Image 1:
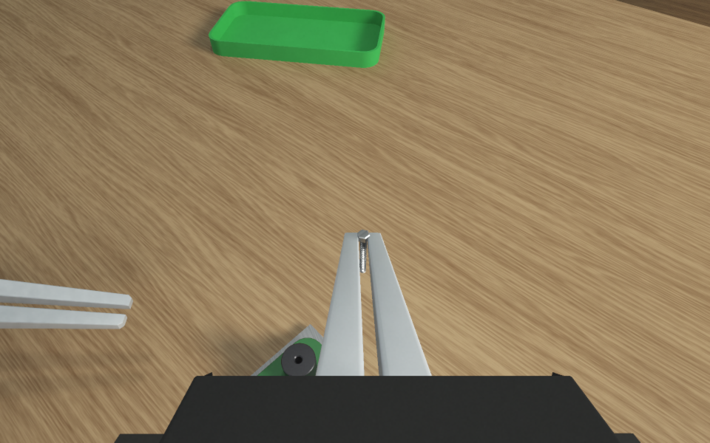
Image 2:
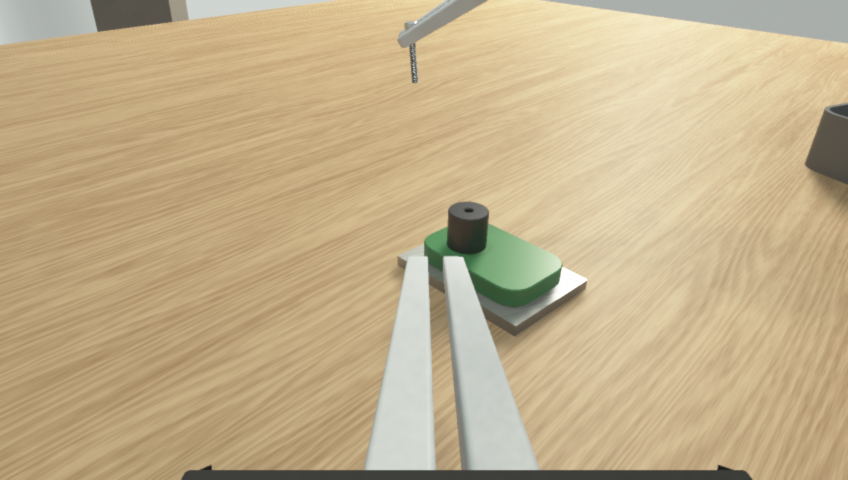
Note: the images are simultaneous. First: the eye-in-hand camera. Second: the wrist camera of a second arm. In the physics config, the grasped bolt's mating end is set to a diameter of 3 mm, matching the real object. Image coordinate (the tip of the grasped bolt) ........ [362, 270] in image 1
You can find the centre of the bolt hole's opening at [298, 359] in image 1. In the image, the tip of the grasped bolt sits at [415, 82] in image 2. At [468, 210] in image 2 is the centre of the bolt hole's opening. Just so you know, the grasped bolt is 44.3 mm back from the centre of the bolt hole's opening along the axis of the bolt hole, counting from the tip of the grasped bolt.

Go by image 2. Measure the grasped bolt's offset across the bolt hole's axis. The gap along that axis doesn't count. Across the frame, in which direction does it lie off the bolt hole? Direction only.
left
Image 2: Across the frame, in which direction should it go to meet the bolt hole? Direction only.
right
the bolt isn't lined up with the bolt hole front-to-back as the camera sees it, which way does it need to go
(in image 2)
forward, toward the camera
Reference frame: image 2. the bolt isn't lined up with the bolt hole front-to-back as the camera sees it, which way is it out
back, away from the camera
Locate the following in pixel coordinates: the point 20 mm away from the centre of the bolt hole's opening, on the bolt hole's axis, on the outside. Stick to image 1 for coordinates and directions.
[293, 343]
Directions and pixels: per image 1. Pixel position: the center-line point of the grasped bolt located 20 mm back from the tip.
[363, 241]
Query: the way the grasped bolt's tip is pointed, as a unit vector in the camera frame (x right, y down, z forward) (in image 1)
[0.00, 0.69, 0.72]
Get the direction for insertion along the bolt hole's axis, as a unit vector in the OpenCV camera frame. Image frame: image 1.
[-0.01, 0.62, 0.78]
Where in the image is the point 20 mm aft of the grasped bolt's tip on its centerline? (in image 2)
[411, 34]
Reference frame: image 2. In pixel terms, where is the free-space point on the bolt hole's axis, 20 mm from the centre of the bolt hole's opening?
[471, 165]
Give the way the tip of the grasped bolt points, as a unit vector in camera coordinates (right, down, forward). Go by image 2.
[0.07, 0.86, 0.50]
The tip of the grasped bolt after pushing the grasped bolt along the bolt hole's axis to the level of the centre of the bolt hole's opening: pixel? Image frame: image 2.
[413, 177]
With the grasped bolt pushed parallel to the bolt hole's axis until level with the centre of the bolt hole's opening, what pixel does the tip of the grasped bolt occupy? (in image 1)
[360, 314]
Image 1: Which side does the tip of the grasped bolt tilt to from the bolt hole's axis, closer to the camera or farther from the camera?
closer
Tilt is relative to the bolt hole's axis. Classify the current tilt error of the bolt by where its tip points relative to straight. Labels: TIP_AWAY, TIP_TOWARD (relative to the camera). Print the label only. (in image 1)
TIP_TOWARD
